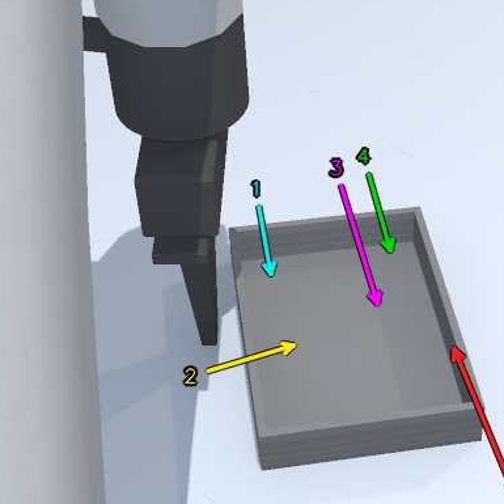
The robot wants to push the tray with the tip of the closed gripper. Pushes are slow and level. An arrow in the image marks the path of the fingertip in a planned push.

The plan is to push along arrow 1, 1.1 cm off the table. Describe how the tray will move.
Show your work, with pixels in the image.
The push goes from [258, 206] to [270, 274].
In the image, it goes mostly down.
The center of mass is at [347, 334]. Projected to the push's height, it's at [347, 329].
The push's line passes left of the center of mass.
Pushing down, left of the center of mass, turns it counterclockwise.
Answer: It slides, and turns counterclockwise by about 10° (seen from above).
